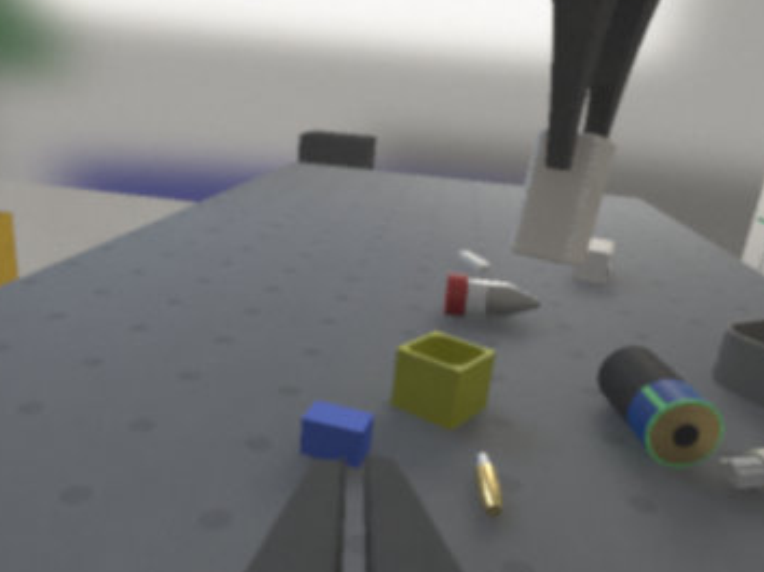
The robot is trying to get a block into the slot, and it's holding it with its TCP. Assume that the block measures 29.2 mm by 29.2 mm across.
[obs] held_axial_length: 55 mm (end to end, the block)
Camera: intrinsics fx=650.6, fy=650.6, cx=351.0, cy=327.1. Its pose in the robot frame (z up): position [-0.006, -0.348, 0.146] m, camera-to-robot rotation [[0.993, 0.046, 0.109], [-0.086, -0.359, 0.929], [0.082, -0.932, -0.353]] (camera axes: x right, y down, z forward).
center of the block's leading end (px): (546, 258)
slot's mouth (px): (446, 349)
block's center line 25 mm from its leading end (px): (560, 204)
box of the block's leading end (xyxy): [506, 251, 584, 265]
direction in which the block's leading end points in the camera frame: [-0.19, 0.96, 0.23]
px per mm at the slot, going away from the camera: 0.8
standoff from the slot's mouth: 46.9 mm
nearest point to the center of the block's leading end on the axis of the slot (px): (460, 254)
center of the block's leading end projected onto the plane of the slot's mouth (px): (527, 351)

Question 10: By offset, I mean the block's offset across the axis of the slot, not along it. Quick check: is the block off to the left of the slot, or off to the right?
It's off to the right.

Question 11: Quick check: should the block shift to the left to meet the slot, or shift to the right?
It should shift to the left.

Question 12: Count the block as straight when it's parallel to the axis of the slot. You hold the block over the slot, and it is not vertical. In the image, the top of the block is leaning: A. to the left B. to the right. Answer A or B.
B

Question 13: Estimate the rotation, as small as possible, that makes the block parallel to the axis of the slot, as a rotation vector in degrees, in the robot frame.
[7, -7, 0]

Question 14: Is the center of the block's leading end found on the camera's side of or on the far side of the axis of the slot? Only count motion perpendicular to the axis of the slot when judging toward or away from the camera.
far side

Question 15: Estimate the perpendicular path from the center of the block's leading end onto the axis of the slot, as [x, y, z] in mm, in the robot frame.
[-41.0, -2.3, 0.0]

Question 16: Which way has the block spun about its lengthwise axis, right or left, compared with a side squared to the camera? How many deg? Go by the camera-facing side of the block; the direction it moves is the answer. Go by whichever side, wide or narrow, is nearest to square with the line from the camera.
21 degrees left

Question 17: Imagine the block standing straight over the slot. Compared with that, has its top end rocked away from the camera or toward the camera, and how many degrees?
Away from the camera, 9 degrees.
